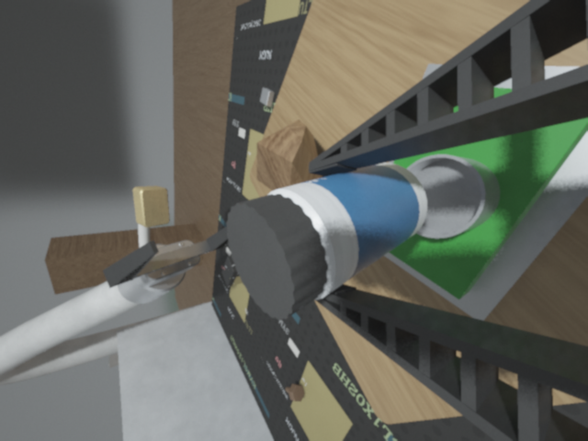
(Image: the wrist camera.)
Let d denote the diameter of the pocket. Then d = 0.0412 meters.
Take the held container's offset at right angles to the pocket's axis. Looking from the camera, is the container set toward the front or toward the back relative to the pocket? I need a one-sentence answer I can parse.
It is set toward the back.
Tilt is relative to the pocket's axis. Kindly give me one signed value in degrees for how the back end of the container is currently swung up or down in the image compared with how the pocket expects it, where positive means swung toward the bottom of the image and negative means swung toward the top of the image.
+11.1°
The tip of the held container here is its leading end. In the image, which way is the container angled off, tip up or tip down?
Tip up
